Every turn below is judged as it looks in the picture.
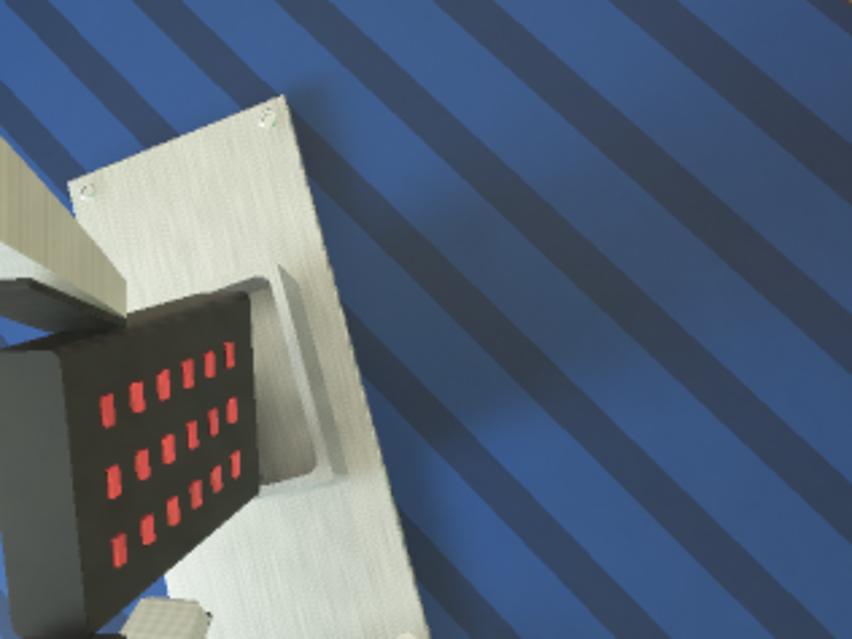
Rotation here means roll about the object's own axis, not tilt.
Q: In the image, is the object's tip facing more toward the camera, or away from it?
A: away
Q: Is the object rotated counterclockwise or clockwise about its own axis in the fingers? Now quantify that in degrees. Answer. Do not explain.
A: clockwise, 2.0 degrees
